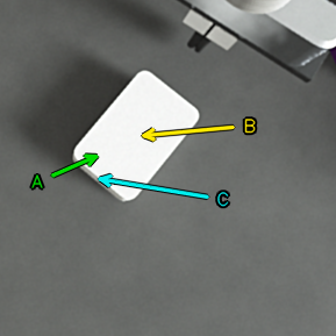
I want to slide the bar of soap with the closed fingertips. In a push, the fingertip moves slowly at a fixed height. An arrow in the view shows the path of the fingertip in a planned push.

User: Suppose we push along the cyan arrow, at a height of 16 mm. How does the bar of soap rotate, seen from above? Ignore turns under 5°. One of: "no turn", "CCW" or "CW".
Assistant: CW
